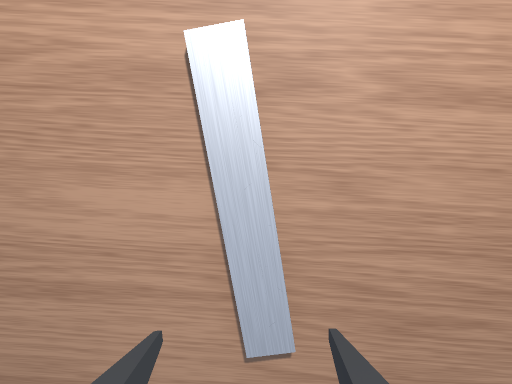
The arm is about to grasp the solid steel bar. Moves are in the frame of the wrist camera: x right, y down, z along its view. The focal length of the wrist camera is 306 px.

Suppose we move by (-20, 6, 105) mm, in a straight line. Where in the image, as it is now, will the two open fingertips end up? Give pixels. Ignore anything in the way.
(179, 276) and (267, 274)

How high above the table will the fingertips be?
25 mm

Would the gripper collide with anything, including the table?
No
